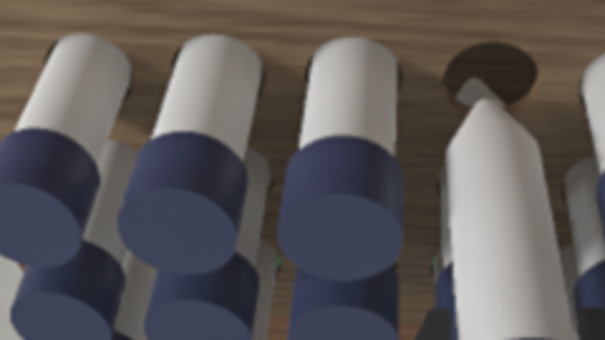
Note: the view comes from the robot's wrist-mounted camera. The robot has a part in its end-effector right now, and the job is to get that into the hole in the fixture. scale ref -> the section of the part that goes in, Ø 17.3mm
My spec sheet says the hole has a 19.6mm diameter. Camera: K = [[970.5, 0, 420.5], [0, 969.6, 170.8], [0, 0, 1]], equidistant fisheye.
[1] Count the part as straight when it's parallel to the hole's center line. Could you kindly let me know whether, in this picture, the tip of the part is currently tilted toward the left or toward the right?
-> The tip is tilted toward the left.

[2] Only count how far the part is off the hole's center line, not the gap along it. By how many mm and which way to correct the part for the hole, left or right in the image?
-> 1.6 mm right

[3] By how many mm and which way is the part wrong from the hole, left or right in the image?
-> 1.6 mm left
